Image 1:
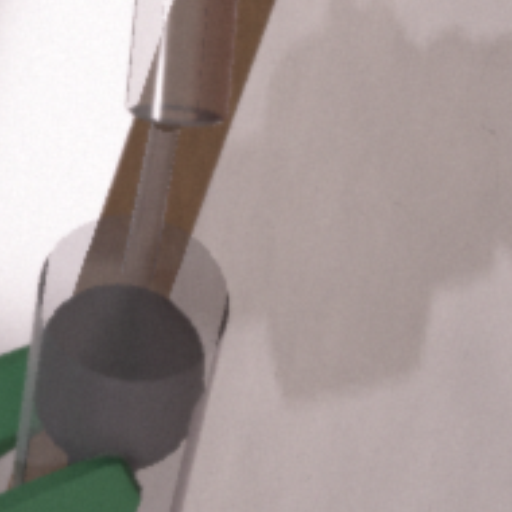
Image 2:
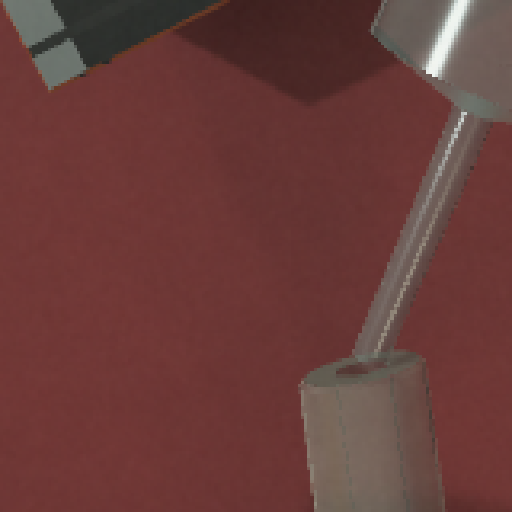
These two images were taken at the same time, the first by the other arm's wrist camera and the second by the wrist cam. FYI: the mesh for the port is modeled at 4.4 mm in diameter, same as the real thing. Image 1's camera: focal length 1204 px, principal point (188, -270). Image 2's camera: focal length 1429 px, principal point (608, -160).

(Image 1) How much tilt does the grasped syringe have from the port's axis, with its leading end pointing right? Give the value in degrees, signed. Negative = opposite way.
4

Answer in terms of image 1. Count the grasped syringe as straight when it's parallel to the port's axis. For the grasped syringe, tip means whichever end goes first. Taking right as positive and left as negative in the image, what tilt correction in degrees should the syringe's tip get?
-4°

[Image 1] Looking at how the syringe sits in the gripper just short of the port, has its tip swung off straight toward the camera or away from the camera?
Its tip has swung 32° toward the camera.

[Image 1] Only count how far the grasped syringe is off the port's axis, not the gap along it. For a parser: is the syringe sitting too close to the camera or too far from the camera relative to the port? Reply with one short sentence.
It is too far from the camera.

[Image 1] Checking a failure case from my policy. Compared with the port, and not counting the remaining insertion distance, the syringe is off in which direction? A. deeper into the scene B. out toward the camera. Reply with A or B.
A
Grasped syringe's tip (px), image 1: (166, 121)
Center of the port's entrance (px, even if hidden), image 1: (175, 114)
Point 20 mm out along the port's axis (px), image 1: (157, 325)
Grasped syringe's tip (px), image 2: (368, 358)
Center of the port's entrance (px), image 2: (362, 368)
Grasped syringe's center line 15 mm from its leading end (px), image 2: (442, 187)
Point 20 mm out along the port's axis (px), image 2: (330, 122)
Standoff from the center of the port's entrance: 0.9 mm
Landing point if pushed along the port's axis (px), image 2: (370, 369)
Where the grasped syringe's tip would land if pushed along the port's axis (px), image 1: (166, 112)

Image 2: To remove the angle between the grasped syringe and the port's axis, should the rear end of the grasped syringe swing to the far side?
Yes

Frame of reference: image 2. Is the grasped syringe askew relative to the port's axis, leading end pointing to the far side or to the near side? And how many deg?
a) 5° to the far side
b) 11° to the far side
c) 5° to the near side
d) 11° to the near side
b
